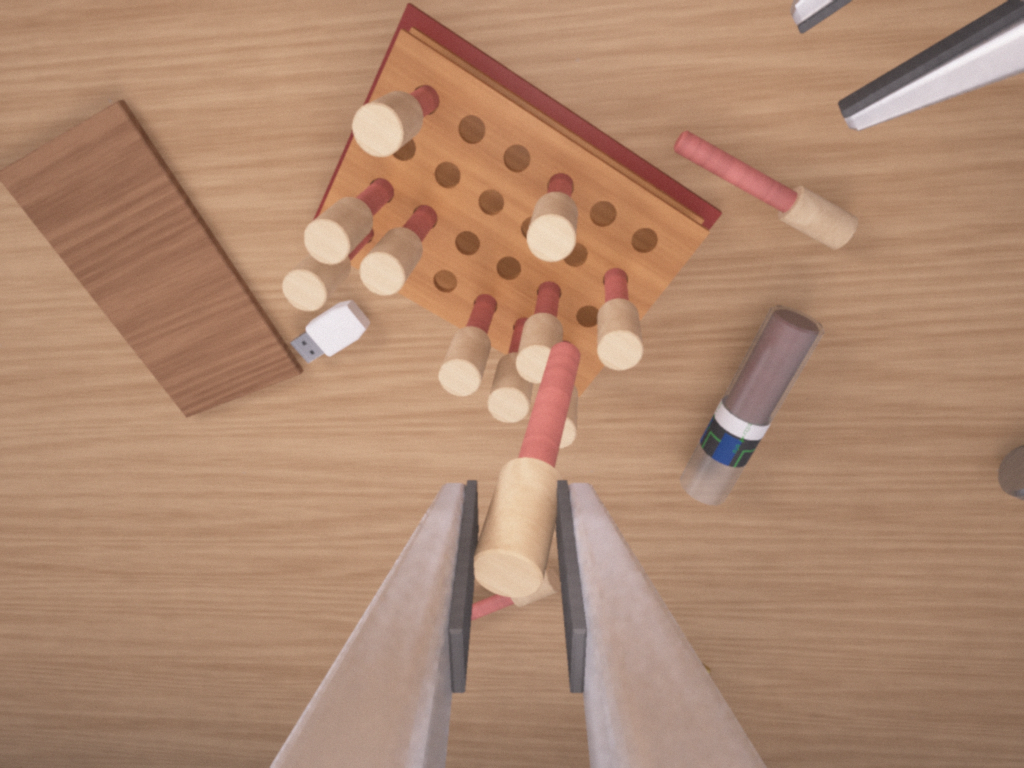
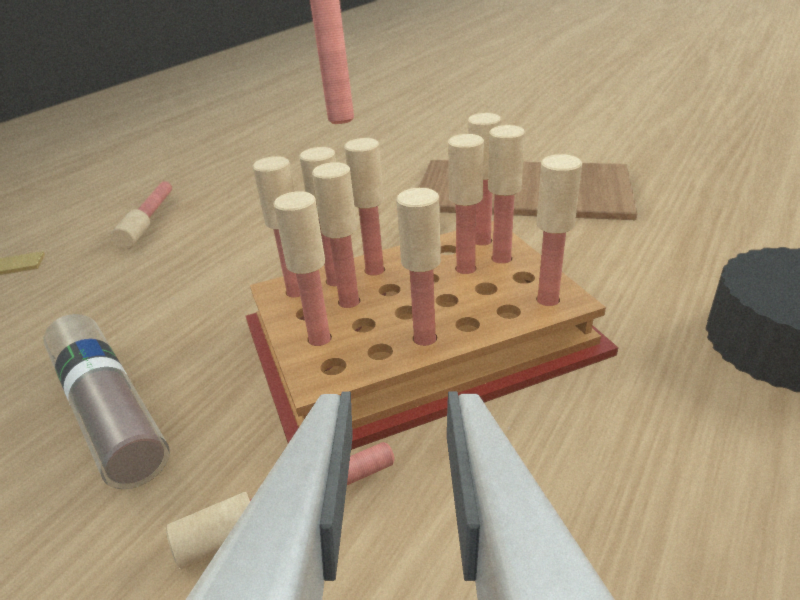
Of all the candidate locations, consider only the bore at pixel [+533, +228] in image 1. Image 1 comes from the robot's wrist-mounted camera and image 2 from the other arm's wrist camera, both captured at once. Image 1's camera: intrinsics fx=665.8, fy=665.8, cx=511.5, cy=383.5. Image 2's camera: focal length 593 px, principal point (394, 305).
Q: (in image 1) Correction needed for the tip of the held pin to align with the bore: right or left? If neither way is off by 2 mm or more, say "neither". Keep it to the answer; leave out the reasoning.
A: Left
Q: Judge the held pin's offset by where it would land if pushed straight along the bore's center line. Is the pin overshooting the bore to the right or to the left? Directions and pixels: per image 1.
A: right
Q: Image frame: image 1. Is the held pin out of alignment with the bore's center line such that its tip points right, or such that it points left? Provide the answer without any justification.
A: Right
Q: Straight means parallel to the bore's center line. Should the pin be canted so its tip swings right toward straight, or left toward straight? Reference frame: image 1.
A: Left
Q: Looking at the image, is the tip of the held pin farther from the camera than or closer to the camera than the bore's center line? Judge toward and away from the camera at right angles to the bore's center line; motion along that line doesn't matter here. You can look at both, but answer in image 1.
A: Farther
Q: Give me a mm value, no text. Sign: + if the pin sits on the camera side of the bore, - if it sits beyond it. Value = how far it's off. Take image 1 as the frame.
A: -6
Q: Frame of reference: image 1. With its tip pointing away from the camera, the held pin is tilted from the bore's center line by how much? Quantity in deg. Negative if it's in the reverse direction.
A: -8
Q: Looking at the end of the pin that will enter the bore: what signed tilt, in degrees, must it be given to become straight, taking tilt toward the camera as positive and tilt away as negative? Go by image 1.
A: -8°
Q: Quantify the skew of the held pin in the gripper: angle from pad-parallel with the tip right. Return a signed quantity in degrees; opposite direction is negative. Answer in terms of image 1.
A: 12
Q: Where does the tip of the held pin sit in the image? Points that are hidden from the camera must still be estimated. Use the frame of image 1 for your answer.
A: (565, 352)
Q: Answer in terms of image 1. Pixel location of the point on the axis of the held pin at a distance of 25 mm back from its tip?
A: (549, 413)
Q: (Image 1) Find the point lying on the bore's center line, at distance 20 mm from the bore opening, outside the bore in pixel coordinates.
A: (529, 247)
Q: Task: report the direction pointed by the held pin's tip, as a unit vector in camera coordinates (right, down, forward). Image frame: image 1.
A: [0.21, -0.60, 0.77]
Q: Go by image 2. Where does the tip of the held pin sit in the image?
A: (341, 122)
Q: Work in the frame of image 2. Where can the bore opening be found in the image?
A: (406, 312)
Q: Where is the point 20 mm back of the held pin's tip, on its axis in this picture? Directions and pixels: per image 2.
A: (331, 52)
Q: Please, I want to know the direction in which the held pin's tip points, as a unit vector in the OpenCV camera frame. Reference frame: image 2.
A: [0.10, 0.89, 0.44]
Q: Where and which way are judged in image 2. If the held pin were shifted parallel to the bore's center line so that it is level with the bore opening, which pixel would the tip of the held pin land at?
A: (366, 325)
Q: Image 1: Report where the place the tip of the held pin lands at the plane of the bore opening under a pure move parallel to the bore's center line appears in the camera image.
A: (574, 252)
